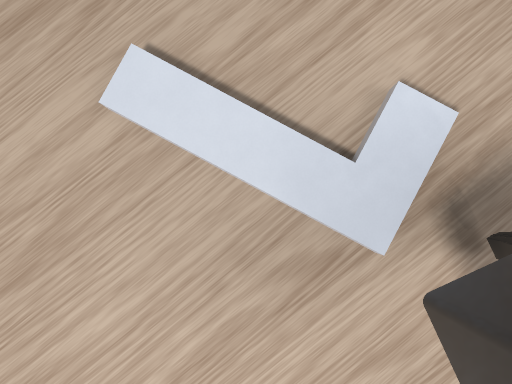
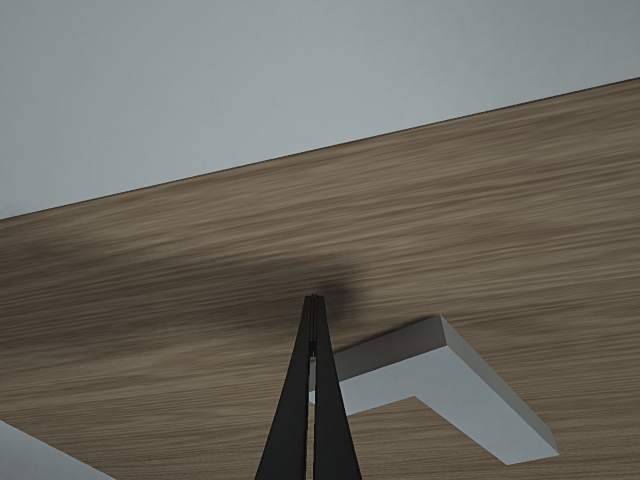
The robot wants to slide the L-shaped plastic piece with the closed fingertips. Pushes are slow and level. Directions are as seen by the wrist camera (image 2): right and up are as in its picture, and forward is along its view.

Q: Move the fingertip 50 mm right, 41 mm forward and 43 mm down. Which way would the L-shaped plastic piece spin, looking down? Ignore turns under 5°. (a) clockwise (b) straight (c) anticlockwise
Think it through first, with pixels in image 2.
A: The push goes from (314, 302) to (429, 385).
In image 2, it goes mostly right.
The center of mass is at (453, 399).
The push's line passes through the center of mass.
Pushing right, through the center of mass, slides it with almost no turn.
Answer: b
